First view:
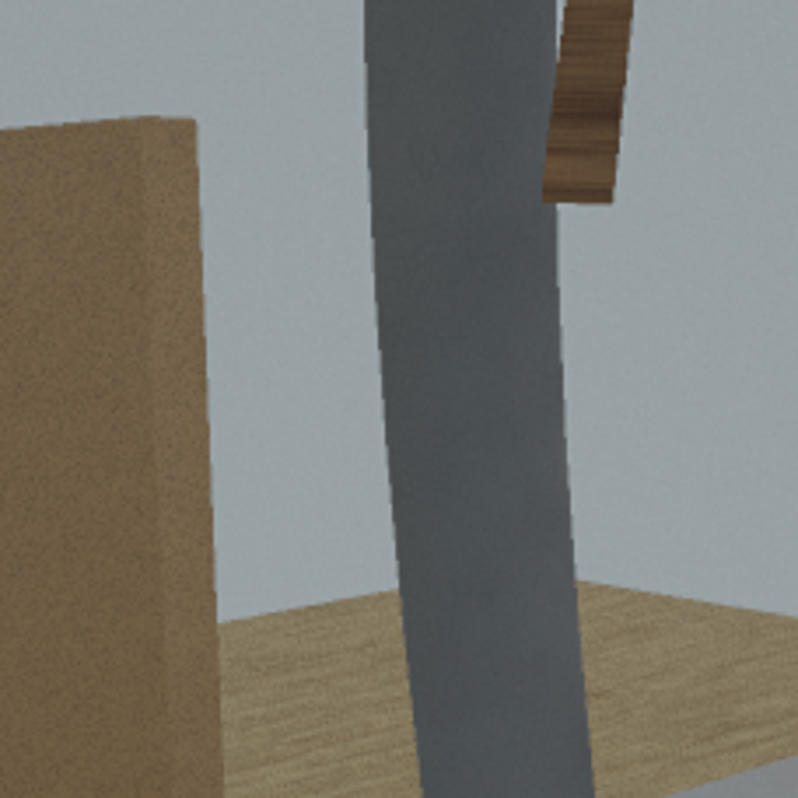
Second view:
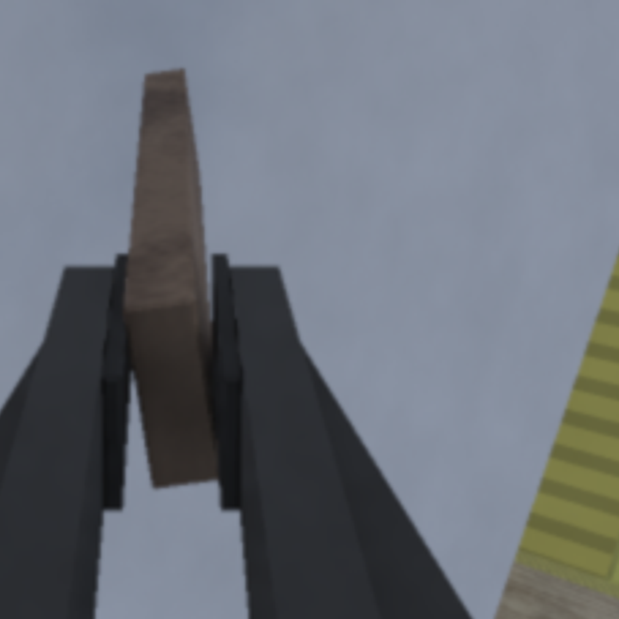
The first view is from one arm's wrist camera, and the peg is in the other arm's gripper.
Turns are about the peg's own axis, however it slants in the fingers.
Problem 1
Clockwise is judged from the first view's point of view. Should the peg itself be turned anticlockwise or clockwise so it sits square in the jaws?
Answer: anticlockwise

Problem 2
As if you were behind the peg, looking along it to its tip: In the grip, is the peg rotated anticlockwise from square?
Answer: yes

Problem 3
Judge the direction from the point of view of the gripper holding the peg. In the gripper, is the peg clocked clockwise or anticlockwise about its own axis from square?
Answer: anticlockwise

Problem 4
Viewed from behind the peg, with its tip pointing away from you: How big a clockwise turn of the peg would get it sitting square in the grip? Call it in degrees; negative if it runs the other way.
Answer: +8
